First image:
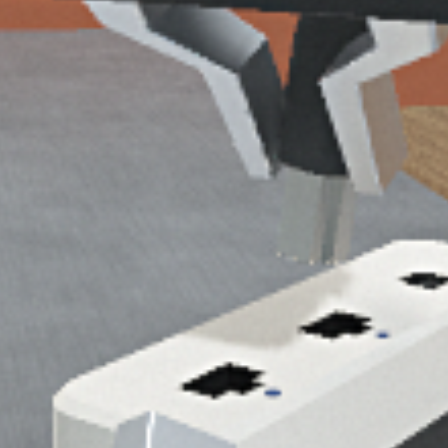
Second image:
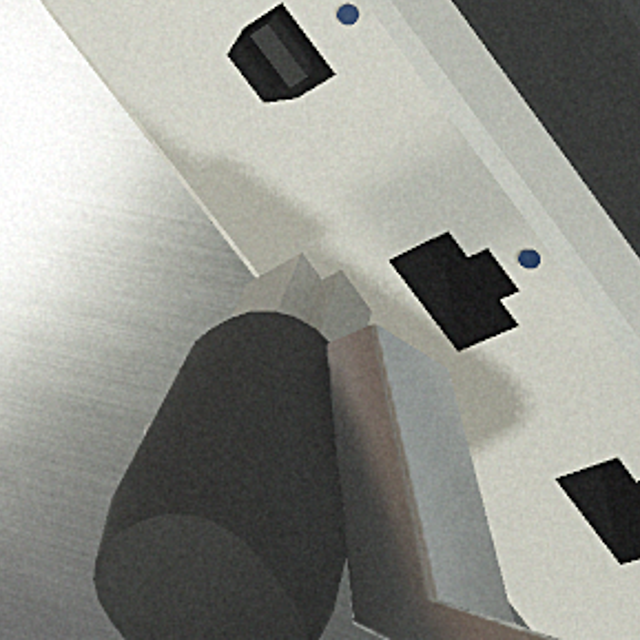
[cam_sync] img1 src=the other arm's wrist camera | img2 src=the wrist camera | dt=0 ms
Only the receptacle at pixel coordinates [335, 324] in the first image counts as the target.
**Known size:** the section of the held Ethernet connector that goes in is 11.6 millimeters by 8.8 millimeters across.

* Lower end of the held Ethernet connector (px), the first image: (311, 253)
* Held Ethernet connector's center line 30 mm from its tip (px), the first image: (338, 74)
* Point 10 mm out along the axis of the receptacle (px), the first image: (337, 261)
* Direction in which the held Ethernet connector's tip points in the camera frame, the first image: [-0.15, 0.99, 0.09]
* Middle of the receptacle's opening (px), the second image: (453, 292)
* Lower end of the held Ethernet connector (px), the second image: (309, 314)
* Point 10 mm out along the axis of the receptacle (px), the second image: (439, 351)
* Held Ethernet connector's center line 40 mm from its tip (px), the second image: (205, 594)
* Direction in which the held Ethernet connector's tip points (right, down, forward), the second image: [0.31, -0.32, 0.90]
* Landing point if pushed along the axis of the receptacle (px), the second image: (327, 272)
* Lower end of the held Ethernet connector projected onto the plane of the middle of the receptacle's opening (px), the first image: (310, 299)

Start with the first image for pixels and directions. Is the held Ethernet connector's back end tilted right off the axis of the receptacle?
Yes

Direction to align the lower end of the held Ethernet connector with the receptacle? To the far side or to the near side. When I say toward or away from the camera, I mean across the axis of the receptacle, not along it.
Near side

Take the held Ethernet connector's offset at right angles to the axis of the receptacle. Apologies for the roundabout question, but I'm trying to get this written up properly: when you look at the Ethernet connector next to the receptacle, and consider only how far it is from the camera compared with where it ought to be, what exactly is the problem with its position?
It's too far from the camera

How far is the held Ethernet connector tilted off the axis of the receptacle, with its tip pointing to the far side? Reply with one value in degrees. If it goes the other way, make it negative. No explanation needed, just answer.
1

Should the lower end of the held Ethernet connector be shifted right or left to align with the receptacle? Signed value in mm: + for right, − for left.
4

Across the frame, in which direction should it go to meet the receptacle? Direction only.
right
